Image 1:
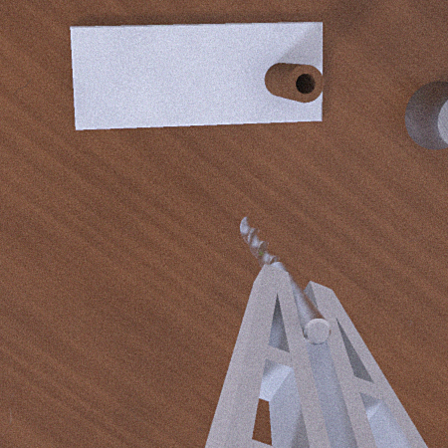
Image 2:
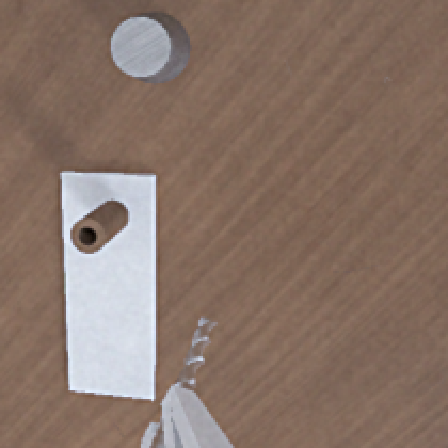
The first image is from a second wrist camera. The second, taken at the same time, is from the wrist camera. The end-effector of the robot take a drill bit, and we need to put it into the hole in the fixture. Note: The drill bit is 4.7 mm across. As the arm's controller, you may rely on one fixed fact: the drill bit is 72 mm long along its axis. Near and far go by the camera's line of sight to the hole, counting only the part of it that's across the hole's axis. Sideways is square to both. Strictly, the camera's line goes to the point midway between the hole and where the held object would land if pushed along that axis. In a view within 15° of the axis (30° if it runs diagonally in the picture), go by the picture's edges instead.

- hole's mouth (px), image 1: x=305, y=83
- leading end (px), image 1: x=244, y=224
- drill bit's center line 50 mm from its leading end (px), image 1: x=288, y=288
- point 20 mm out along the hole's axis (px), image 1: x=328, y=87
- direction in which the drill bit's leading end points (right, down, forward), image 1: [-0.11, -0.19, 0.98]
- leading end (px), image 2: x=208, y=321
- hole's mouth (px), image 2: x=87, y=236
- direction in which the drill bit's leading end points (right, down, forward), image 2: [0.29, -0.36, 0.88]
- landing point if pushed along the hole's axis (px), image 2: x=213, y=310
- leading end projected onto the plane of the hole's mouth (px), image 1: x=238, y=217
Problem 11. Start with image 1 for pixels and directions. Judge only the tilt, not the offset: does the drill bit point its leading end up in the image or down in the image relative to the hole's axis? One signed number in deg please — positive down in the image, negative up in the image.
-2
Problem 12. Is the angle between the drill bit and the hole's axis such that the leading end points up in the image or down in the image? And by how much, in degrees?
up, 2 degrees
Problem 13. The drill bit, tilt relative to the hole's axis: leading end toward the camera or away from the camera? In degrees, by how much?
away, 1 degree
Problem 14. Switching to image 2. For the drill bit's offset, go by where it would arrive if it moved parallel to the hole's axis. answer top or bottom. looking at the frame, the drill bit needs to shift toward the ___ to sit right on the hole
top
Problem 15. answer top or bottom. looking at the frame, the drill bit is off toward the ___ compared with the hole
bottom
